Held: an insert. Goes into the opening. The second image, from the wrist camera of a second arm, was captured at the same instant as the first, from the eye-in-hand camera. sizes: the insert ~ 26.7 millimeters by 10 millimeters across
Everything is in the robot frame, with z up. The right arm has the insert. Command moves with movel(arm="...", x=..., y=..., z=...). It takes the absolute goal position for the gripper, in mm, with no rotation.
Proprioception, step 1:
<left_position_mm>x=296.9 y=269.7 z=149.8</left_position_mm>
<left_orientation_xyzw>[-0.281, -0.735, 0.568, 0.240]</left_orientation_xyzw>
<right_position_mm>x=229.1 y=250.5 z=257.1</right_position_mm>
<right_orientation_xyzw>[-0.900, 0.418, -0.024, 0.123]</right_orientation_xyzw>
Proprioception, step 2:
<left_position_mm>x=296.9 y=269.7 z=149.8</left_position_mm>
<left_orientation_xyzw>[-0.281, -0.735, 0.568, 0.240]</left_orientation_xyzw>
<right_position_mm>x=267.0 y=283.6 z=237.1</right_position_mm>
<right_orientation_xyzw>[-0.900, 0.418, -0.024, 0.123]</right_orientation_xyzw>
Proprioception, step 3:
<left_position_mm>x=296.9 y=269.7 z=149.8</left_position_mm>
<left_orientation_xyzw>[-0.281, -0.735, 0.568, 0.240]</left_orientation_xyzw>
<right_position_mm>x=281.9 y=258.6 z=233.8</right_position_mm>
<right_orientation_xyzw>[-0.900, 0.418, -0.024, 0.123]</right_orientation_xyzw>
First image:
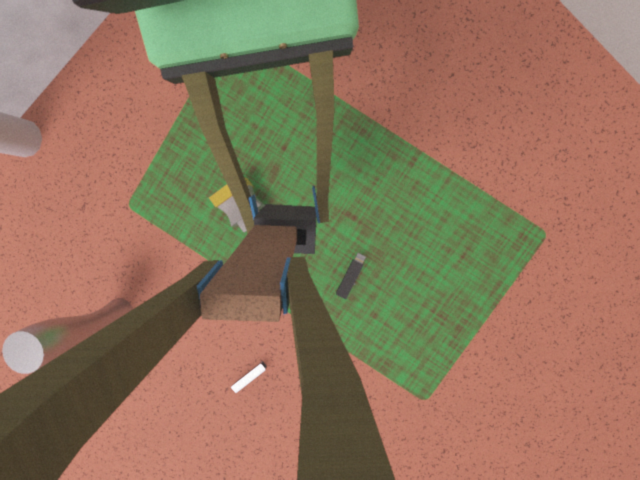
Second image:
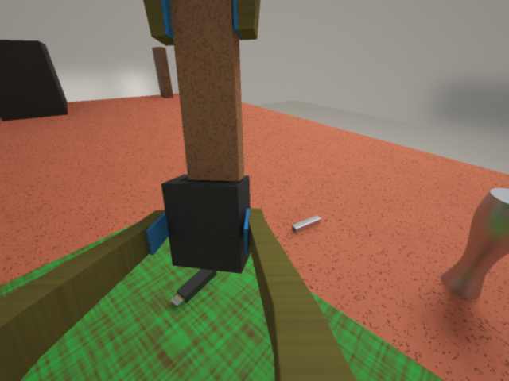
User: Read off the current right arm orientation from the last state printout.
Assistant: [-0.900, 0.418, -0.024, 0.123]
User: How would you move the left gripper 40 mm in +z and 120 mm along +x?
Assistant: movel(arm="left", x=416.9, y=269.7, z=189.8)
